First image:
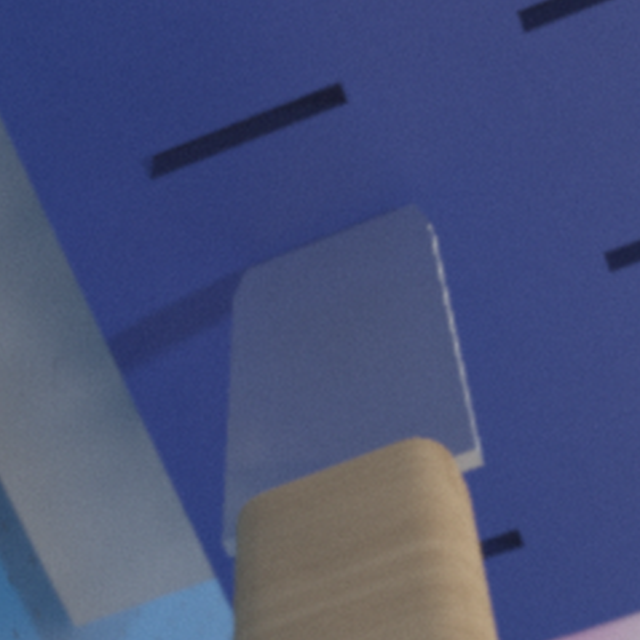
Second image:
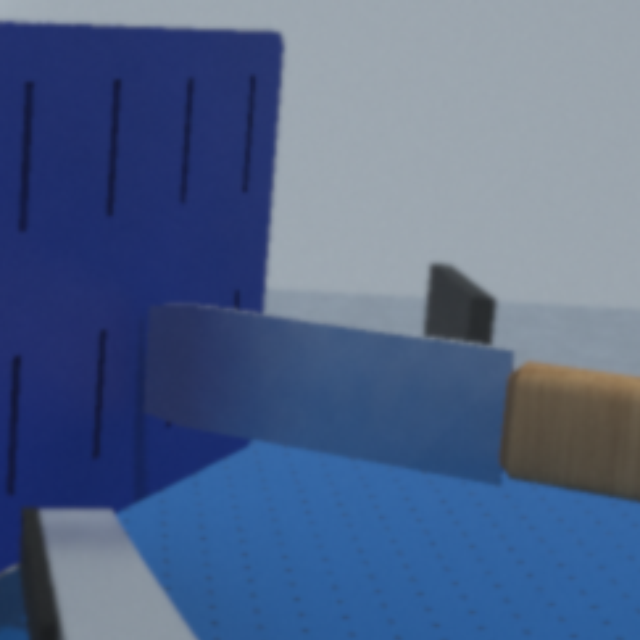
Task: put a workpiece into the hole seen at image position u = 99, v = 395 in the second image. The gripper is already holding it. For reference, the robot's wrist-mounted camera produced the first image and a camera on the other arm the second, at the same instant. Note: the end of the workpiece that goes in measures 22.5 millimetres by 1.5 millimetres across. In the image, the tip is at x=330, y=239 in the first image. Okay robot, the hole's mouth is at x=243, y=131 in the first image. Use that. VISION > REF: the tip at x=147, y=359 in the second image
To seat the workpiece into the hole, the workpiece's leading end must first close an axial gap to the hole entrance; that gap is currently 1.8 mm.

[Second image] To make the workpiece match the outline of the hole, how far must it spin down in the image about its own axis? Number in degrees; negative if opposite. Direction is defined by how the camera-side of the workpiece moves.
-1
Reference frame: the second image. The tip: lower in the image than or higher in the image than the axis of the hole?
Higher
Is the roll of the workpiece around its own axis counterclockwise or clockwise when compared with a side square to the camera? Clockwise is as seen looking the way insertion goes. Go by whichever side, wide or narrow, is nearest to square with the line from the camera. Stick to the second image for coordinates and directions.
Counterclockwise
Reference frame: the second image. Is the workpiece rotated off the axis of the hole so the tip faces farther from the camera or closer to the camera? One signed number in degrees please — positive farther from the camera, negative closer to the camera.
0
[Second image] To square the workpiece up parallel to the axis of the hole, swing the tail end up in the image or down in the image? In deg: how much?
0 deg
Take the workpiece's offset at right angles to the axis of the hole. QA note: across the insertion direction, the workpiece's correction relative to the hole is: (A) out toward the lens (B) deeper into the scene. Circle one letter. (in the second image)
A
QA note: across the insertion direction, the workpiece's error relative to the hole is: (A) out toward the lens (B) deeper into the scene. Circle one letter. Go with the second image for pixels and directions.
B
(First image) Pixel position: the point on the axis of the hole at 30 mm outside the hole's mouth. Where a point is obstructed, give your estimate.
x=240, y=222
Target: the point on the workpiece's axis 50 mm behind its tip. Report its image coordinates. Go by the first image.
x=345, y=431
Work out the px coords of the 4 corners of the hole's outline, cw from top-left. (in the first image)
x=140, y=160, x=340, y=81, x=349, y=102, x=149, y=180
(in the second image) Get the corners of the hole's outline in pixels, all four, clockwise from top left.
x=99, y=330, x=106, y=328, x=99, y=458, x=92, y=461
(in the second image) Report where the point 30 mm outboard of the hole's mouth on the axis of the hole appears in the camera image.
x=259, y=424
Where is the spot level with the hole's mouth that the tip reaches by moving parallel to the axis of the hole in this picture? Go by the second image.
x=138, y=357
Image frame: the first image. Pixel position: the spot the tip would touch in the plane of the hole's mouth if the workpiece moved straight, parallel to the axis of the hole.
x=330, y=234
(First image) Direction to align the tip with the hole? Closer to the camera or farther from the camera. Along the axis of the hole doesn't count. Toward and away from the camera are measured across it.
Closer
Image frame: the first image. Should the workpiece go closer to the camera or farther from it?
Closer
